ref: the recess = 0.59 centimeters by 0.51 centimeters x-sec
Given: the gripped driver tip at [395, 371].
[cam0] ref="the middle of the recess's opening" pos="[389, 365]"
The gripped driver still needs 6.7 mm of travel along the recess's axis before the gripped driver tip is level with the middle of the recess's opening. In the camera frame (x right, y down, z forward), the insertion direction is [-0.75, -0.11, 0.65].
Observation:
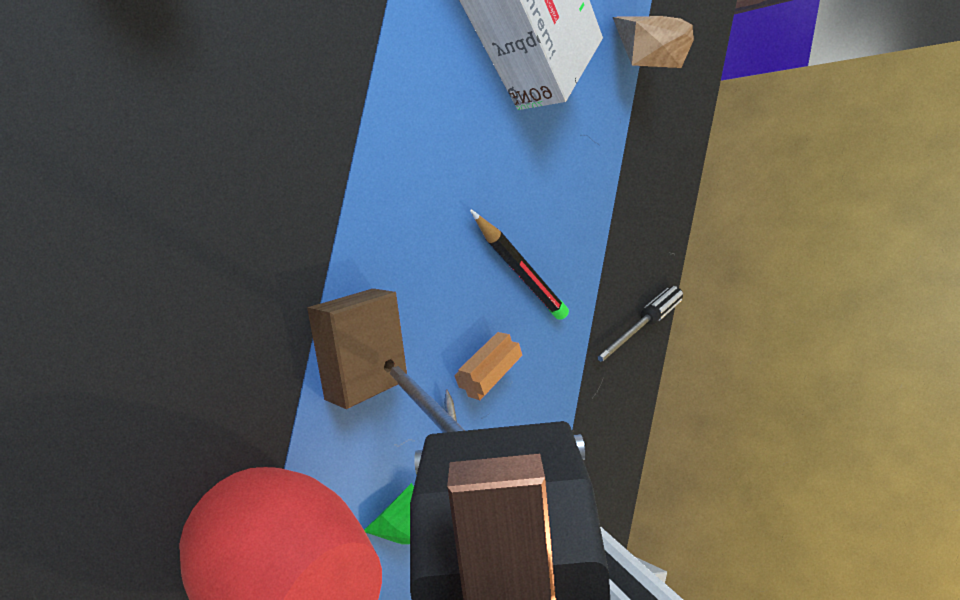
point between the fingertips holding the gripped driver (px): [505, 486]
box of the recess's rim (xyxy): [384, 359, 394, 372]
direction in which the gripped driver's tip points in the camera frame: [-0.46, -0.20, 0.86]
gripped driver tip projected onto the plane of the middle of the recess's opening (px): [385, 368]
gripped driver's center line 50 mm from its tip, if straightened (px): [489, 401]
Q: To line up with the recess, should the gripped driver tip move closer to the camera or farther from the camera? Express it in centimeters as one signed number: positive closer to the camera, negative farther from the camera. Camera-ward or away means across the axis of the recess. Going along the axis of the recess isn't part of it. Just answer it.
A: -0.2
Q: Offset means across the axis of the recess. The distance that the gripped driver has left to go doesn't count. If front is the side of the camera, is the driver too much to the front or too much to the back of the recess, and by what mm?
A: Too much to the front, 2 mm.
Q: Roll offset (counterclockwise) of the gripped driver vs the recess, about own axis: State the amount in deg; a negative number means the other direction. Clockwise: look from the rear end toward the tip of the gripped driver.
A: 1
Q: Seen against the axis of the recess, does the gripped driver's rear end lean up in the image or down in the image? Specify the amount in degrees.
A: down, 12 degrees
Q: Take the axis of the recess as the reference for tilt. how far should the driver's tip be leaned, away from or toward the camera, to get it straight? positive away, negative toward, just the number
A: -17°
